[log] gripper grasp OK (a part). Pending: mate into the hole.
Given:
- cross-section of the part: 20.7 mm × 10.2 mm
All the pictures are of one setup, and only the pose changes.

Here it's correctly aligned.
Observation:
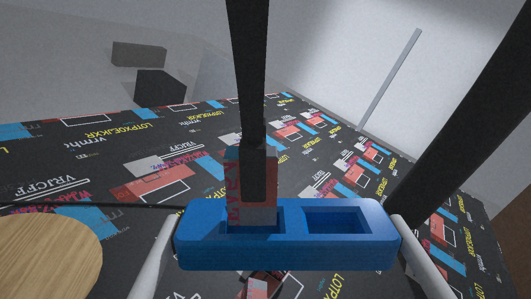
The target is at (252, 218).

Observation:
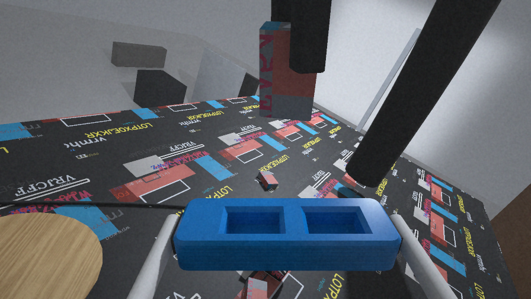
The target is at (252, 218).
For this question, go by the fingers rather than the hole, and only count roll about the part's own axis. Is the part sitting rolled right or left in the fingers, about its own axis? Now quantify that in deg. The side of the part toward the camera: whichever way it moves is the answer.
left, 23°
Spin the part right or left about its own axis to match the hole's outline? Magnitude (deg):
right, 9°
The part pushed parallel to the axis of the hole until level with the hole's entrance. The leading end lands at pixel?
(282, 200)
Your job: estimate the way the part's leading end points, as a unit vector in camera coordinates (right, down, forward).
[-0.01, 0.80, 0.60]

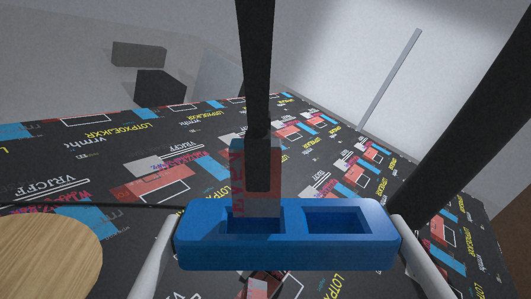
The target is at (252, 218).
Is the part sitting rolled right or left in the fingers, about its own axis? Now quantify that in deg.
0°
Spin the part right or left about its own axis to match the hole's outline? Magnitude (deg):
right, 1°
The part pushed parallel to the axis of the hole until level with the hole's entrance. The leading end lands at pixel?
(257, 214)
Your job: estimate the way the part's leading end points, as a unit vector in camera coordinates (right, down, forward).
[0.00, 0.91, 0.42]

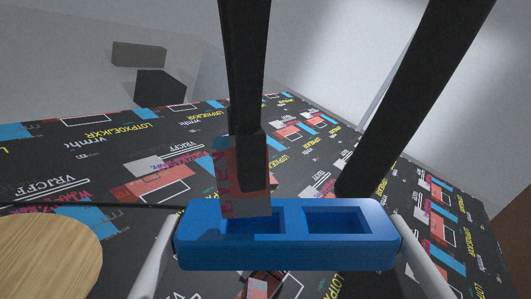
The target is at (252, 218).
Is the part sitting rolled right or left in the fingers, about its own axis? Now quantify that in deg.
left, 11°
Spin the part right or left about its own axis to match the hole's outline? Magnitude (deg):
left, 3°
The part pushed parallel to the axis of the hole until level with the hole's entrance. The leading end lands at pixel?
(247, 220)
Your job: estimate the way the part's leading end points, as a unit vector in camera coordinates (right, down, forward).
[0.06, 0.90, 0.44]

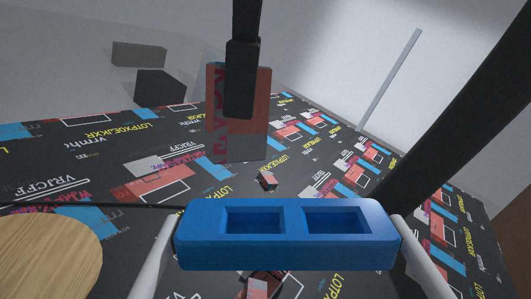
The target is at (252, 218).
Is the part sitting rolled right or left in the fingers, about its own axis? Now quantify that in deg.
right, 27°
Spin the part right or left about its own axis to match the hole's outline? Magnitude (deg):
left, 27°
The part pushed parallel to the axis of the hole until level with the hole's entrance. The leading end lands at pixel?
(239, 225)
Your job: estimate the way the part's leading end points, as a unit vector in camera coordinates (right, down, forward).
[-0.07, 0.97, 0.25]

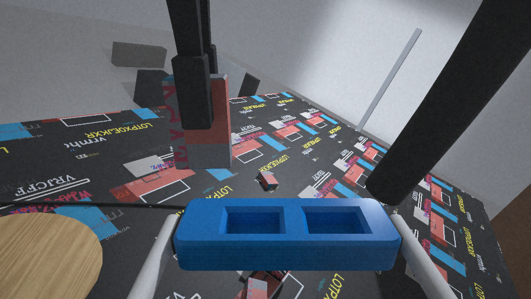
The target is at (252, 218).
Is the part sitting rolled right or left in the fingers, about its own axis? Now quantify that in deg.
0°
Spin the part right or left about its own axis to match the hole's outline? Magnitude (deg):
left, 3°
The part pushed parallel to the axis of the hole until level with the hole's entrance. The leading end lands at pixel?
(212, 219)
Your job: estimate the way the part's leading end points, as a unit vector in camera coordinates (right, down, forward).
[0.00, 0.91, 0.42]

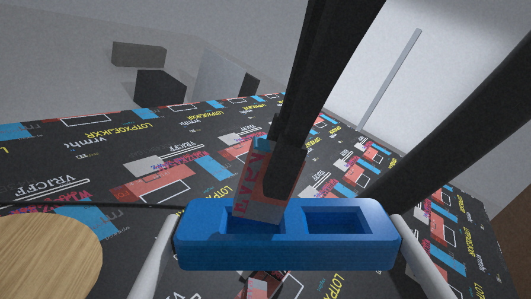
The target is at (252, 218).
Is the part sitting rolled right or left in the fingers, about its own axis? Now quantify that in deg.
0°
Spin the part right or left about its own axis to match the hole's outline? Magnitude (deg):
left, 3°
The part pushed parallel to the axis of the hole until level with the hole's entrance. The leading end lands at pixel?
(255, 219)
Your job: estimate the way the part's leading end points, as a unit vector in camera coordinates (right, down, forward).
[-0.30, 0.85, 0.43]

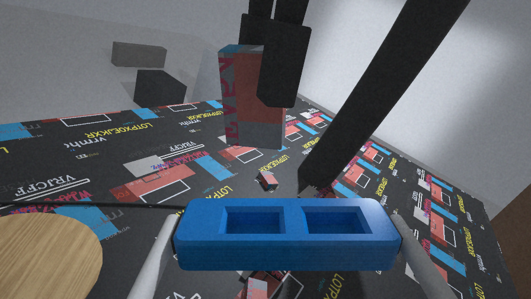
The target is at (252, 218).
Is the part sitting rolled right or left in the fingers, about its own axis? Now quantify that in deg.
left, 31°
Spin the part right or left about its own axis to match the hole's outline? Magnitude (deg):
right, 11°
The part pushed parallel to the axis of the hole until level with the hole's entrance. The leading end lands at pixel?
(257, 218)
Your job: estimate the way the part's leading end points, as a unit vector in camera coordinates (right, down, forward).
[0.01, 0.85, 0.52]
